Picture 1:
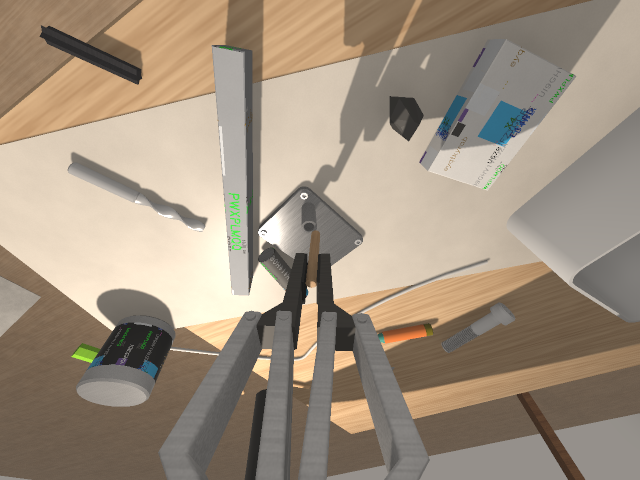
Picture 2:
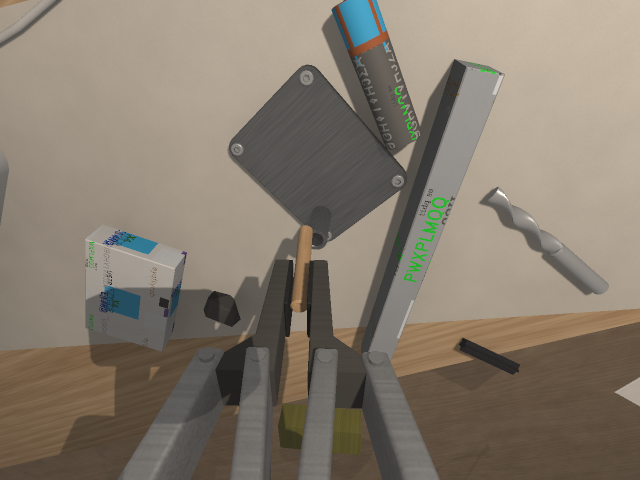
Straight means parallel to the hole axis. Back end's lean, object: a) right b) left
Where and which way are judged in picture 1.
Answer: b

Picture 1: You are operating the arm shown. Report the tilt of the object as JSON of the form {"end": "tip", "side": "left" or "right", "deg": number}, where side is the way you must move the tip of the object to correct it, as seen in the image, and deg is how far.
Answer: {"end": "tip", "side": "left", "deg": 5}

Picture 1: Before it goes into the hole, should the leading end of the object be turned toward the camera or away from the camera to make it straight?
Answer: toward

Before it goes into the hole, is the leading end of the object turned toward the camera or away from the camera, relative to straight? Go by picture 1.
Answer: away

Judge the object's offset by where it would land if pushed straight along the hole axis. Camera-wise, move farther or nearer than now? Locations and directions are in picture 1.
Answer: Nearer

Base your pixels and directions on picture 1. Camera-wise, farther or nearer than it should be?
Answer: Farther

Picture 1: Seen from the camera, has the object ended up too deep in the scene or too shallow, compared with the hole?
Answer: Too deep

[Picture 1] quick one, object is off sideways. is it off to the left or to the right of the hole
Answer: to the right

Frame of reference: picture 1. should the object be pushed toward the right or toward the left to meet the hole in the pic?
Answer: toward the left

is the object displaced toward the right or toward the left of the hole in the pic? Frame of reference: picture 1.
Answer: toward the right
